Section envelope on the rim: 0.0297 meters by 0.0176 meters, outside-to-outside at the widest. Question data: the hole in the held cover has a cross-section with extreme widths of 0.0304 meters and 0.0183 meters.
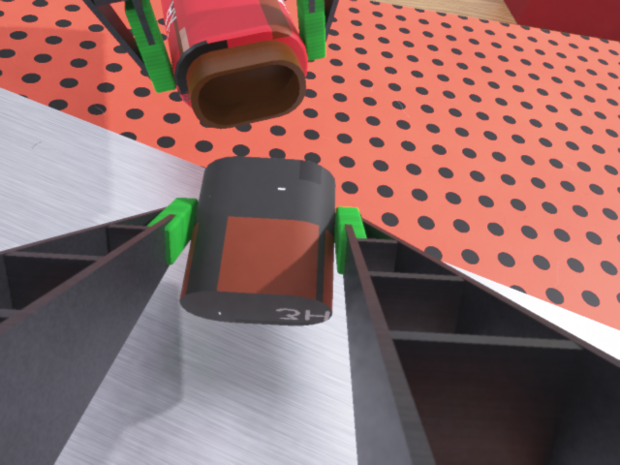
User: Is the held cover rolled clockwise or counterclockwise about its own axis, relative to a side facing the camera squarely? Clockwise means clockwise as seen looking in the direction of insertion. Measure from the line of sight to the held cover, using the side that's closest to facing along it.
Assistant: counterclockwise
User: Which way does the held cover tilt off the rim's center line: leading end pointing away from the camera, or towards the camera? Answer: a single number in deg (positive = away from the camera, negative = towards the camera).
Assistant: -5
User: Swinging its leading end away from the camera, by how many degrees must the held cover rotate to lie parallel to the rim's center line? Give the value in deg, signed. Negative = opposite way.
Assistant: 5
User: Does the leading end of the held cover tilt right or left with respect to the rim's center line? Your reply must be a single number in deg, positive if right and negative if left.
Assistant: 19
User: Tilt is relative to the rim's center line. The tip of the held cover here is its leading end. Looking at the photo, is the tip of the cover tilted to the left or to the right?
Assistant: To the right.
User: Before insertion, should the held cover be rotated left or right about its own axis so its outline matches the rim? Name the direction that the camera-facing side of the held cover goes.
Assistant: left
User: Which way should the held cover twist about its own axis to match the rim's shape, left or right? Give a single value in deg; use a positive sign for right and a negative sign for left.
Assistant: -4
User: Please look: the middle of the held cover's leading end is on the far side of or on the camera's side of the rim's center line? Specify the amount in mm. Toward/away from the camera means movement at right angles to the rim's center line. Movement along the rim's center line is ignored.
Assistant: 12.8 mm to the far side
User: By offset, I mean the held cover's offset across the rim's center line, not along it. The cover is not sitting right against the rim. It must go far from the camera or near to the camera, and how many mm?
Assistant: Near to the camera, by 12.8 mm.
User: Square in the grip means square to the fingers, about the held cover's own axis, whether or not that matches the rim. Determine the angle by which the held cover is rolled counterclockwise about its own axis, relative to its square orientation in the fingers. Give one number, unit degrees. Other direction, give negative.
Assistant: 0
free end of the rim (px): (250, 96)
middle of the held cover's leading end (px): (270, 182)
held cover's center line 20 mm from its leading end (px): (262, 252)
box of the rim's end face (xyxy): [191, 60, 306, 128]
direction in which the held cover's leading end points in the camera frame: [0.05, -0.88, 0.47]
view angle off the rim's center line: 39 degrees
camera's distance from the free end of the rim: 12.2 cm
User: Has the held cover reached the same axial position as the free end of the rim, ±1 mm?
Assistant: no
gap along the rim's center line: 18.5 mm
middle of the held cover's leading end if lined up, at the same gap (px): (265, 146)
